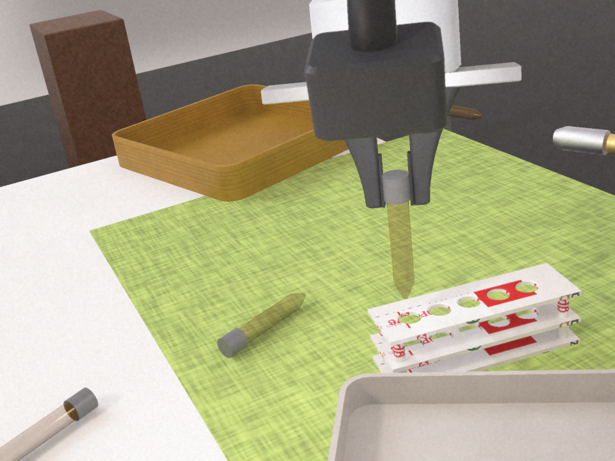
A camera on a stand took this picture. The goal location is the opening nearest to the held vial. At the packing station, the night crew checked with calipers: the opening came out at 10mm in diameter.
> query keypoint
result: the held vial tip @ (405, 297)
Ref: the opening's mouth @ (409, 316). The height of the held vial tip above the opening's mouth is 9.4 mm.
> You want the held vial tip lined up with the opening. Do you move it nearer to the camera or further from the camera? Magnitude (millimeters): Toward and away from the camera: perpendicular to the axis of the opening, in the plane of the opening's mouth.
1 mm nearer
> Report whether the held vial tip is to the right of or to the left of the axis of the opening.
Left
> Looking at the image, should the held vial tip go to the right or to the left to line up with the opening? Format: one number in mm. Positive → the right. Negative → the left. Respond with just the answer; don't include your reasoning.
+1
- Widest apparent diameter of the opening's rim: 23 px
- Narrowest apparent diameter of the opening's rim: 12 px
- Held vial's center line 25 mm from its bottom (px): (401, 246)
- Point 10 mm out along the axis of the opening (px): (408, 297)
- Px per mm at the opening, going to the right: 2.3
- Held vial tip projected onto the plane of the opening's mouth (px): (407, 316)
